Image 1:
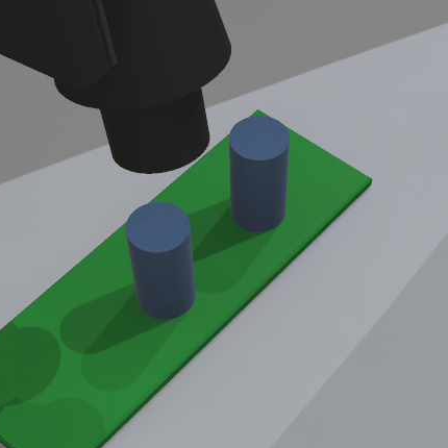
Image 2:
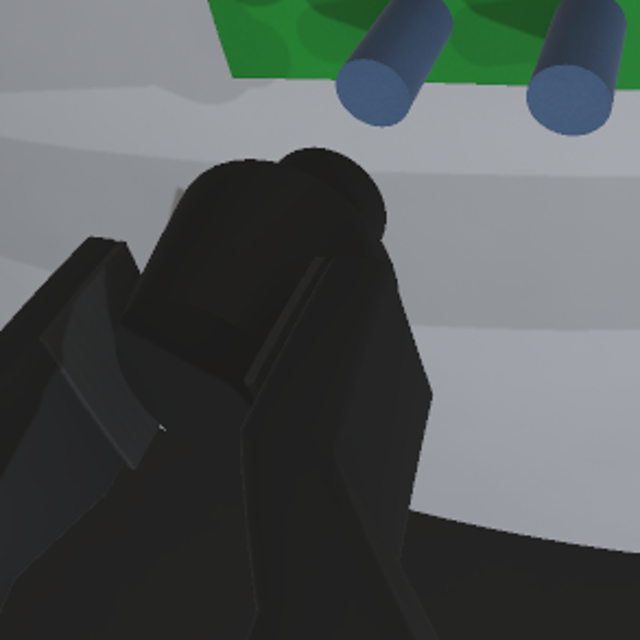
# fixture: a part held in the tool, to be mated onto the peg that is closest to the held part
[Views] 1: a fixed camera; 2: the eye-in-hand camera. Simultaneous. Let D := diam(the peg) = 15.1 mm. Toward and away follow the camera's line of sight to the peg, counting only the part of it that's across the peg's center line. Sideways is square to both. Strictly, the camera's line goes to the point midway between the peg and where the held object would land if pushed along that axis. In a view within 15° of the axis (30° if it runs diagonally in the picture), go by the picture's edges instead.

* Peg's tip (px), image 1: (157, 226)
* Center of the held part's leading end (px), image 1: (160, 145)
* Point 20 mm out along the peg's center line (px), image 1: (150, 167)
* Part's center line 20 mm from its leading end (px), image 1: (141, 56)
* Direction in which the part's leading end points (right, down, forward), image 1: [0.13, 0.68, 0.72]
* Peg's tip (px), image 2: (372, 94)
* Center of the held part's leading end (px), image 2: (326, 206)
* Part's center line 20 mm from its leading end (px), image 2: (277, 278)
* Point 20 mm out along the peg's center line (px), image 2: (330, 164)
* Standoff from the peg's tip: 27.1 mm
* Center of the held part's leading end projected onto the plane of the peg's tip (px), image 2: (382, 105)
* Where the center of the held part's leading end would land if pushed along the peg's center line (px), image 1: (169, 228)

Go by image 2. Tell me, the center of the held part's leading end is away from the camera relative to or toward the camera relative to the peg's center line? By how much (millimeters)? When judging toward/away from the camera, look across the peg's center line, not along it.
1.1 mm away

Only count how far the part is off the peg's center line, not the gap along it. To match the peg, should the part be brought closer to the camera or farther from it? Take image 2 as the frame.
Closer

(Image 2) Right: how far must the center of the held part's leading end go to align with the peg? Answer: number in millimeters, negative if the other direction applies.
-2.7

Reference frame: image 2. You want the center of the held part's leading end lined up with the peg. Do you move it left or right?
Left

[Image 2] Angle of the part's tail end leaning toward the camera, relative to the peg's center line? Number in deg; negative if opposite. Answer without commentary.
14

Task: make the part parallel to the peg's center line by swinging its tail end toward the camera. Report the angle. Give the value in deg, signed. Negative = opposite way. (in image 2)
-14
